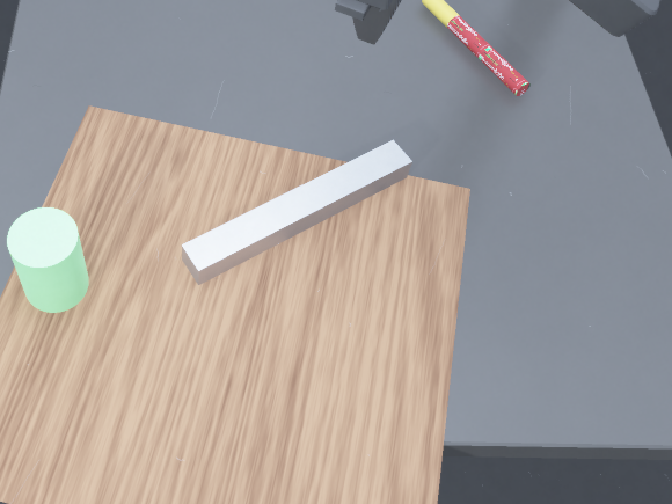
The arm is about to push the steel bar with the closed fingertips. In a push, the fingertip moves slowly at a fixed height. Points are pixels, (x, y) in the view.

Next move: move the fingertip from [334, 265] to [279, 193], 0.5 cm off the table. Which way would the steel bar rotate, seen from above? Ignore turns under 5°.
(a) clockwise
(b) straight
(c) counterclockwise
a
